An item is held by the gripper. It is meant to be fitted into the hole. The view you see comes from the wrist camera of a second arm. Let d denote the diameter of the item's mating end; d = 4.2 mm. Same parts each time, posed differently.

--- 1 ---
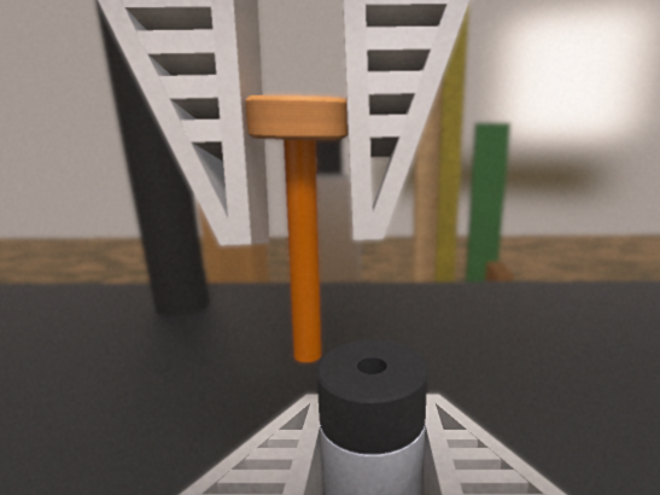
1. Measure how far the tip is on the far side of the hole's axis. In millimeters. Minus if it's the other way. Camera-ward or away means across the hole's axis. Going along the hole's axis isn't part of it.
3.6
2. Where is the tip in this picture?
(307, 355)
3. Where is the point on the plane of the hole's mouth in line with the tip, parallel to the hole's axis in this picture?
(307, 356)

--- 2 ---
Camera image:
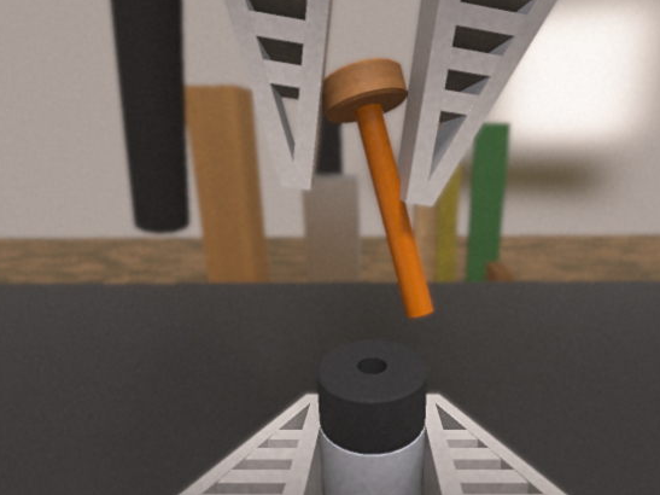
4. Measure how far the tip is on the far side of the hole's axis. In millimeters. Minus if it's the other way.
6.1
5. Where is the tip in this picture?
(420, 313)
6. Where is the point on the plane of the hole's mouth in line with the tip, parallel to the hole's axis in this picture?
(418, 345)

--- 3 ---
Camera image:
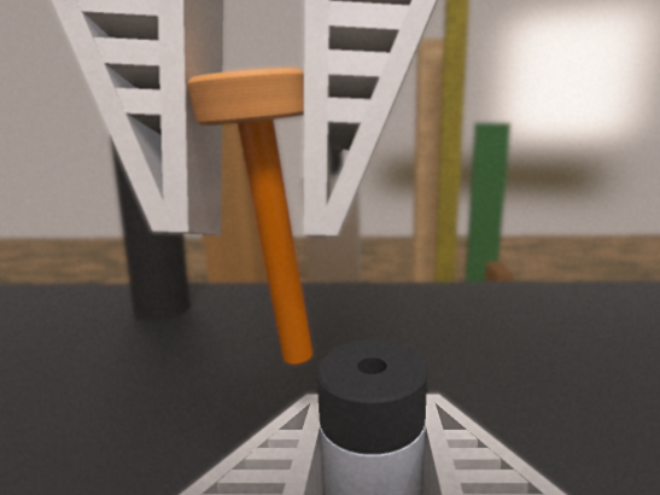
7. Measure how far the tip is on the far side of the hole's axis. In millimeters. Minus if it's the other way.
-0.2
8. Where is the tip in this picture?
(297, 355)
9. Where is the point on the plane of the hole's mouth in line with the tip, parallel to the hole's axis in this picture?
(299, 371)

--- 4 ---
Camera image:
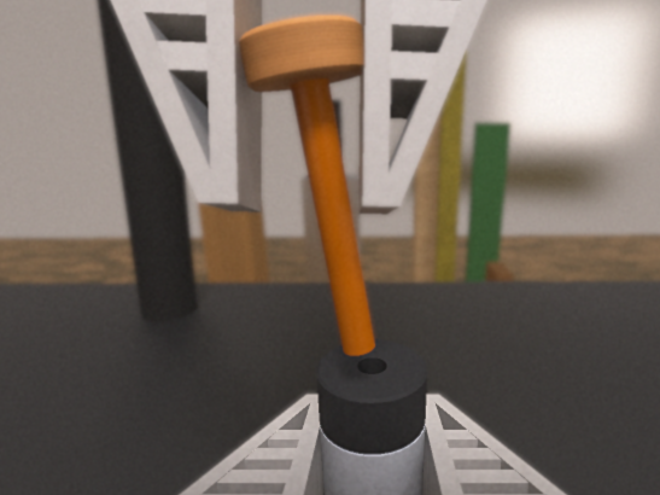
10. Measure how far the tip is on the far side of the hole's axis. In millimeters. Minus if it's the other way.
-6.0
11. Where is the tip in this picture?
(359, 347)
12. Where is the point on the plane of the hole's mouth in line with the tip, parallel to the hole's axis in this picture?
(360, 390)

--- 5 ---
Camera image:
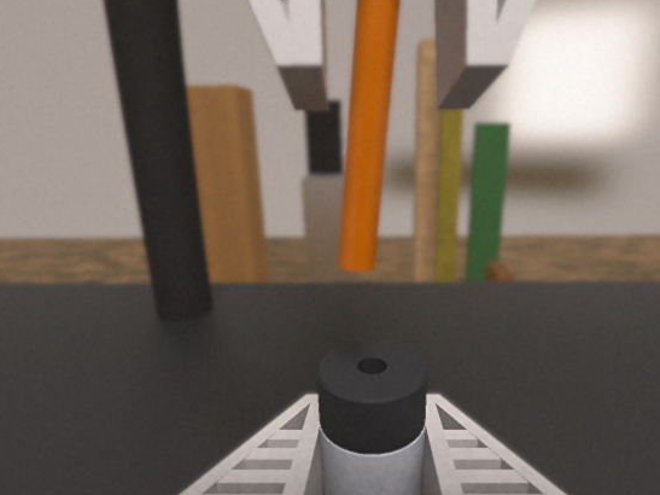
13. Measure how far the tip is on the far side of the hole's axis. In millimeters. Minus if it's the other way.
-9.3
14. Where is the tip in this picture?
(355, 266)
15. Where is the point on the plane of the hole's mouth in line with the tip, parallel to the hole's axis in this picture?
(359, 405)

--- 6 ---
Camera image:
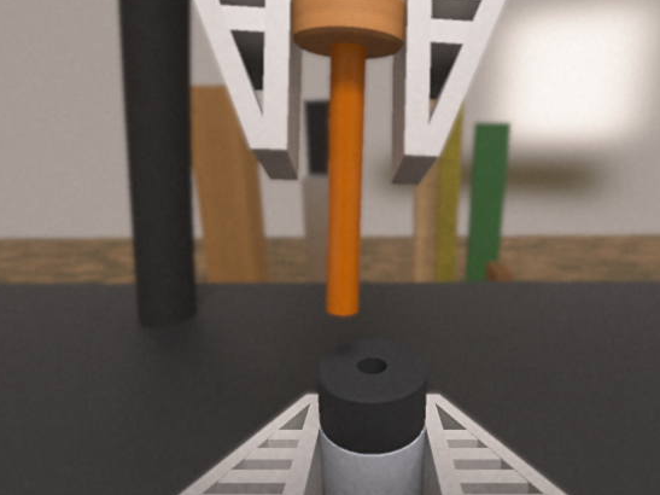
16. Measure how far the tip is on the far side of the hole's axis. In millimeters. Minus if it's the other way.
-2.7
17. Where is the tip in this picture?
(342, 310)
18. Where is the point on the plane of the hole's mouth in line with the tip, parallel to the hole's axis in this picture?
(344, 376)

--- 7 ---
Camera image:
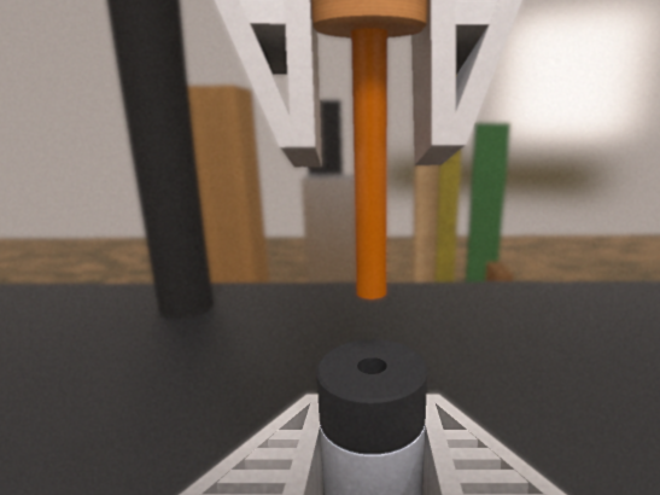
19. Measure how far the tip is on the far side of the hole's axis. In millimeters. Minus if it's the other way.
0.0
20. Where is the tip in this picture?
(371, 292)
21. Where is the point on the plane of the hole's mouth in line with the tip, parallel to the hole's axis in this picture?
(372, 365)

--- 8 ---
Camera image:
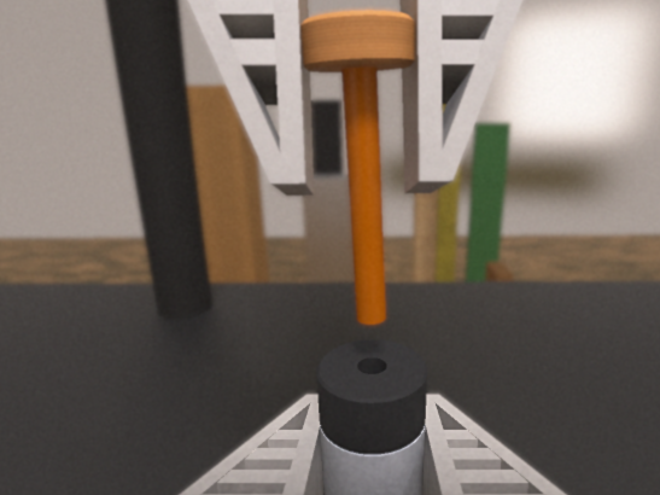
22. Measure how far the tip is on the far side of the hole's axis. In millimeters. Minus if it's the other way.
-0.1
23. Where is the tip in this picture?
(371, 317)
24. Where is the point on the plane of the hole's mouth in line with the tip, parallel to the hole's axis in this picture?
(371, 366)
